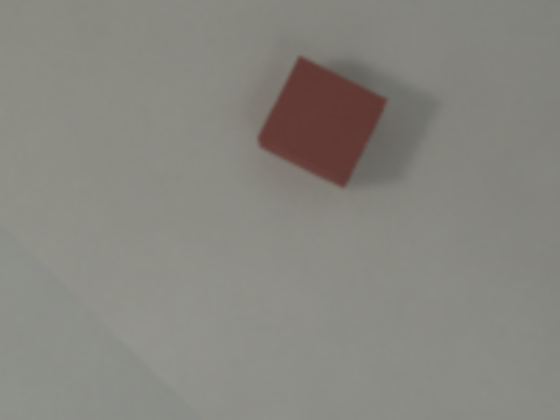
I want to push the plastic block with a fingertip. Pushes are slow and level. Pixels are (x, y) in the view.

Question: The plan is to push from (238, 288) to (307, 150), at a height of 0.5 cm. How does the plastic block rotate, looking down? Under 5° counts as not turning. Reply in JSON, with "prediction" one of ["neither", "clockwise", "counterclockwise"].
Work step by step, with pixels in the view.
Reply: In the view, it goes mostly up.
The center of mass is at (322, 123).
The push's line passes through the center of mass.
Pushing up, through the center of mass, slides it with almost no turn.
Answer: {"prediction": "neither"}
